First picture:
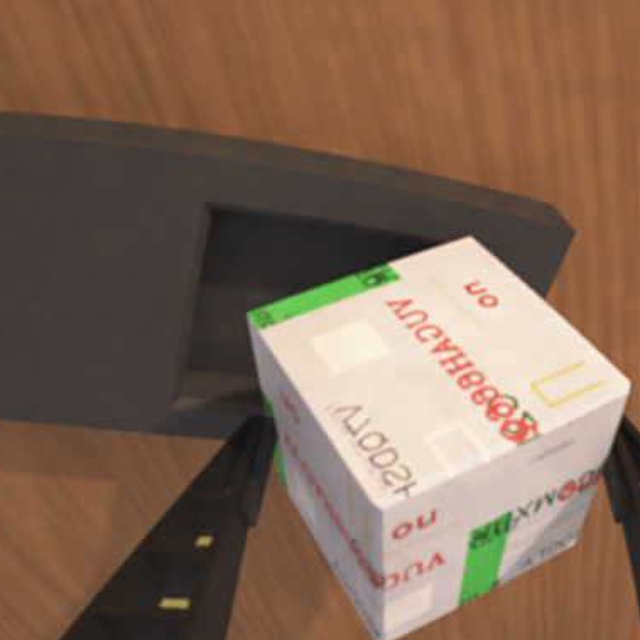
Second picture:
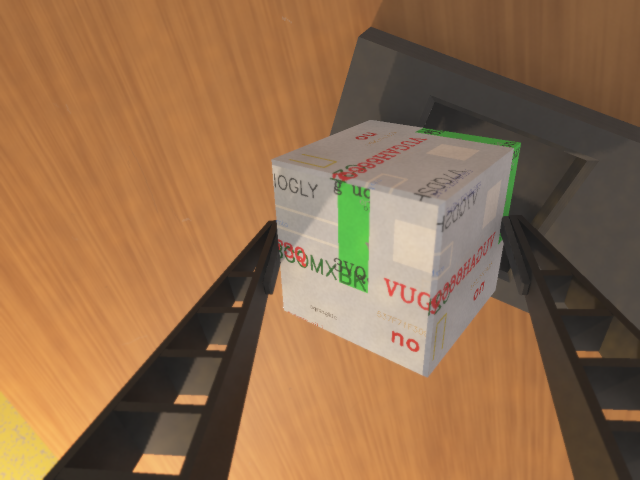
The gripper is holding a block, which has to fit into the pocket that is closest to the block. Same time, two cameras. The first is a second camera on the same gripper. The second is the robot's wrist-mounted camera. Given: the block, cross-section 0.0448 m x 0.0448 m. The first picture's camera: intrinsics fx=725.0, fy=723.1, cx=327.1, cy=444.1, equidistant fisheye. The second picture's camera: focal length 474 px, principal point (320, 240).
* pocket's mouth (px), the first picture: (304, 328)
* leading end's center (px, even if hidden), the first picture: (366, 360)
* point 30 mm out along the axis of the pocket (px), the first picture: (323, 423)
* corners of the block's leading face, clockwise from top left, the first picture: (250, 312), (463, 239), (452, 396), (280, 468)
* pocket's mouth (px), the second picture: (473, 197)
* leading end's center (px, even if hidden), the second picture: (433, 202)
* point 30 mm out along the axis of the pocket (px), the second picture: (463, 251)
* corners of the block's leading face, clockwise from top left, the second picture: (374, 122), (517, 144), (493, 285), (371, 245)
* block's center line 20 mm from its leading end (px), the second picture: (400, 227)
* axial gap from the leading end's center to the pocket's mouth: 10.5 mm
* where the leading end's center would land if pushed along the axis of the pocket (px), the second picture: (438, 186)
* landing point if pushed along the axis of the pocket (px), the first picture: (358, 330)
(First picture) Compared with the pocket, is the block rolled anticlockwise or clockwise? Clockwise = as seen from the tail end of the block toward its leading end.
anticlockwise
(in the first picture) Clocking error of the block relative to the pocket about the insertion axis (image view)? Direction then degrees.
CCW 20 deg
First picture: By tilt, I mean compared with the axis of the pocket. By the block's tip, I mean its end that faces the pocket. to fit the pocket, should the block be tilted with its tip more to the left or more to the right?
right
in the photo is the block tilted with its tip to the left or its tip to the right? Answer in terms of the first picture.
left
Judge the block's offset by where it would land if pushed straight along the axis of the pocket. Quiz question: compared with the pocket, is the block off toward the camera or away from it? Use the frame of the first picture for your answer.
Away from it
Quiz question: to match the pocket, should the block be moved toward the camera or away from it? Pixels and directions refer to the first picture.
Toward it
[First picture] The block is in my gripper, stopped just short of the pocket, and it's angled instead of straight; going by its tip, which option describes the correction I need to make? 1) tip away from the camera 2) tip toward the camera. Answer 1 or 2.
1
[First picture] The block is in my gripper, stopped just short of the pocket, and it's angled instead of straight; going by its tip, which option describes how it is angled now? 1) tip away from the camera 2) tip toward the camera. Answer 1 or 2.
2
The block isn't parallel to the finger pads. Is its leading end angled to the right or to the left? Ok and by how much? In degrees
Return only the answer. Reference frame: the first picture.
31° left
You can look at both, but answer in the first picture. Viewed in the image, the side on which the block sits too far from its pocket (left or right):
Right
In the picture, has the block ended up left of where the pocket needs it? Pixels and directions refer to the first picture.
No
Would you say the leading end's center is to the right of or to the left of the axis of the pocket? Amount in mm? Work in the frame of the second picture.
11.2 mm left
